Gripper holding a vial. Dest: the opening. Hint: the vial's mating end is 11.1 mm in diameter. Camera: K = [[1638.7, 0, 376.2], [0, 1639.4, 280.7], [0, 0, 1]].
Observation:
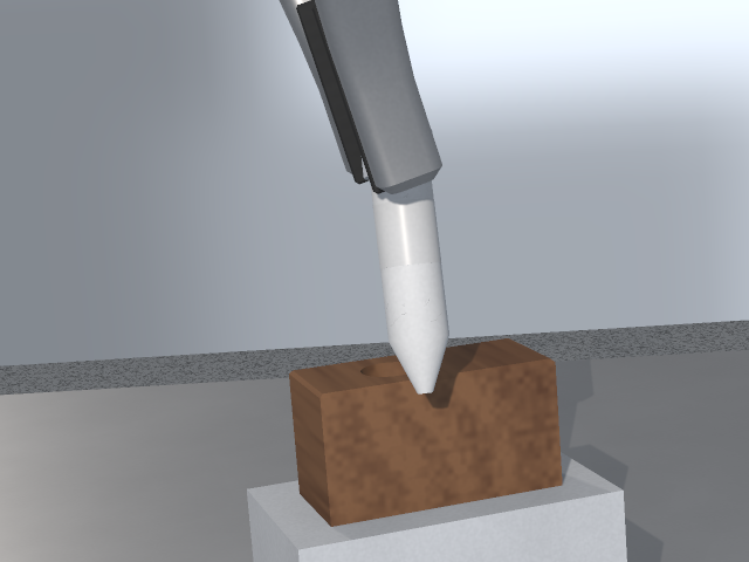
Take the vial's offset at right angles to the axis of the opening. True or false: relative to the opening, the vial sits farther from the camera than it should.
False

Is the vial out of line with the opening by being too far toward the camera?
Yes

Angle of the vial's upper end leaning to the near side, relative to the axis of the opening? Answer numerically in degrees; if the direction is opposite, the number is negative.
-13

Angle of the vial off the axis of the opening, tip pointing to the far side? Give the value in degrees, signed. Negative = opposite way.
-13

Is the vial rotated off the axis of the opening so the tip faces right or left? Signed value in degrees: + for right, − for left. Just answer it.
2

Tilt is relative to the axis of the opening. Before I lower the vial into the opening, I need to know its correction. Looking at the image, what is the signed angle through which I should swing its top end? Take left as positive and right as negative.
-2°
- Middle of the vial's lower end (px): x=425, y=393
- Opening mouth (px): x=390, y=369
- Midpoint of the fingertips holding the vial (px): x=395, y=178
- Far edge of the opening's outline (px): x=390, y=362
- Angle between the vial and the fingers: 20 degrees
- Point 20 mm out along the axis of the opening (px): x=382, y=268
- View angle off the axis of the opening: 76 degrees
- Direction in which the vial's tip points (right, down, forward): [0.11, 0.99, -0.05]
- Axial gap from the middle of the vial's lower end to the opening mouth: 1 mm
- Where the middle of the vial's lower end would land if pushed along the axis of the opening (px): x=425, y=396
